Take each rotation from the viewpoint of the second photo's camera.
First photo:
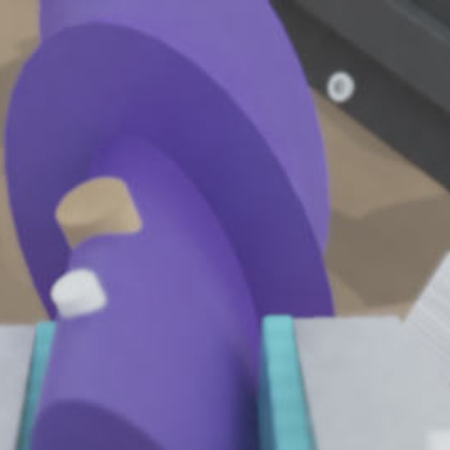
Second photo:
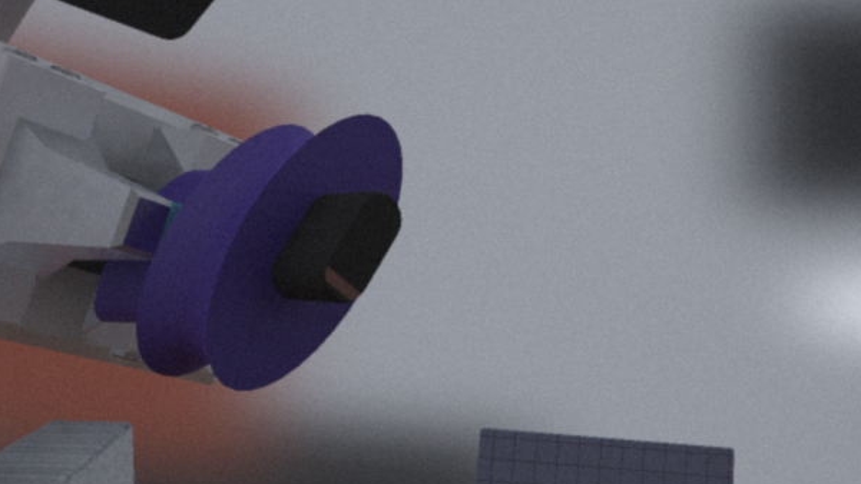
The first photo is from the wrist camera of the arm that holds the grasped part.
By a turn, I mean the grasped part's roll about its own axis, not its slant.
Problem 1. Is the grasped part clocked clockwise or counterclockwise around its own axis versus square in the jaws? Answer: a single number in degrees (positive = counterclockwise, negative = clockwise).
-19
